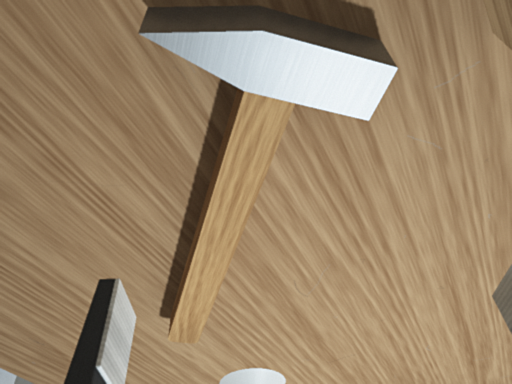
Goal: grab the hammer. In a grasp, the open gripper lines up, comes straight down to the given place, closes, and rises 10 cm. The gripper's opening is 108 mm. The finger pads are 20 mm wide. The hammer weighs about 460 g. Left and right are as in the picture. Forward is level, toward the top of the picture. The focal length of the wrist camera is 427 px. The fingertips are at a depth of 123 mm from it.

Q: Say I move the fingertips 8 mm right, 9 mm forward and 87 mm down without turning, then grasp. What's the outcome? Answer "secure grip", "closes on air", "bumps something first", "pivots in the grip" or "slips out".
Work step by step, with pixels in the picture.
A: Open fingertips: (179, 106) and (435, 92)
Their height above the table: 23 mm
Way in: clear.
The fingers overlap it by 2 mm from their tips.
They meet a corner or a slope.
That's too steep for friction to hold.
Answer: slips out

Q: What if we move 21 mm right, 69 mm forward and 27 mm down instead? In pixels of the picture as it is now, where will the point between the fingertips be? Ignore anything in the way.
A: (422, 6)

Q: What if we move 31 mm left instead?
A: (209, 290)

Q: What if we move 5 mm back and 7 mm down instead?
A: (312, 277)

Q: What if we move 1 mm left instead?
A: (313, 287)
